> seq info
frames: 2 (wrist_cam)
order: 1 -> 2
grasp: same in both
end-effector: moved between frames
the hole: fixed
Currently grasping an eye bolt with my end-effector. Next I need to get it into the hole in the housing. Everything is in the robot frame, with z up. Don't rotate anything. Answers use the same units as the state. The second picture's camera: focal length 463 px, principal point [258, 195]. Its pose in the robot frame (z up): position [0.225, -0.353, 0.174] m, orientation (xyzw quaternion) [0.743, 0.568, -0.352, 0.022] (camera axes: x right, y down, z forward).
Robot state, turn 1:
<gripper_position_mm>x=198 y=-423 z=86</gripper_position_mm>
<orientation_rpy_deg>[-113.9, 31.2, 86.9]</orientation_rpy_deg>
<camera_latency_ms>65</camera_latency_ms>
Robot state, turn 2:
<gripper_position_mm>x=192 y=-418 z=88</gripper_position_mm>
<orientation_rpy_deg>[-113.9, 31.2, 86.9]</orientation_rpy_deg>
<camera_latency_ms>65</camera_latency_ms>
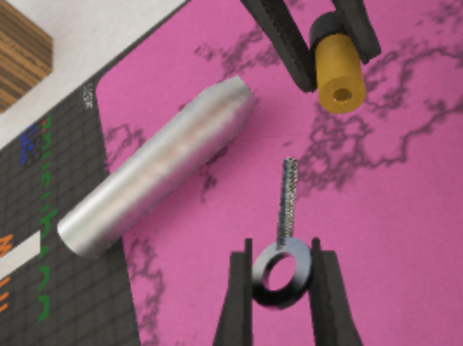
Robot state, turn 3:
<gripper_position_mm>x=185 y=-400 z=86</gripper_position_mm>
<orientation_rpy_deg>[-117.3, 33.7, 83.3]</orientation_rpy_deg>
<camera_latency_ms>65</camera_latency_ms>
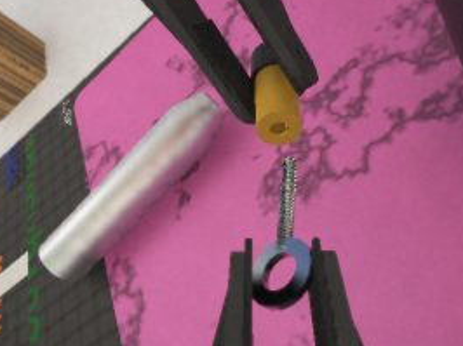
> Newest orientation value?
[-117.3, 33.7, 83.3]

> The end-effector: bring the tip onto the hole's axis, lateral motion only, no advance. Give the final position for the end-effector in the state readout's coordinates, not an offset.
x=185 y=-402 z=88

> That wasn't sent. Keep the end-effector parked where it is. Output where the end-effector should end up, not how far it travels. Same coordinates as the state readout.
x=185 y=-400 z=86

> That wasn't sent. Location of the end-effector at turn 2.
x=192 y=-418 z=88
